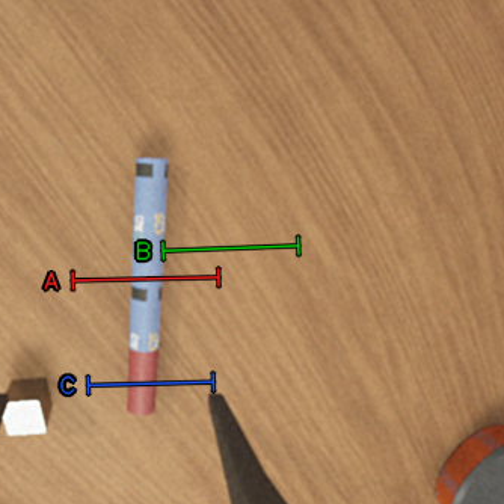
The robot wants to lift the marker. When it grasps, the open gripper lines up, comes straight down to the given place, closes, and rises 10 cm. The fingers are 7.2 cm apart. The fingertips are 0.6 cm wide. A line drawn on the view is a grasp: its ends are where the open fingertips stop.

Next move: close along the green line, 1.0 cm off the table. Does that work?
No.
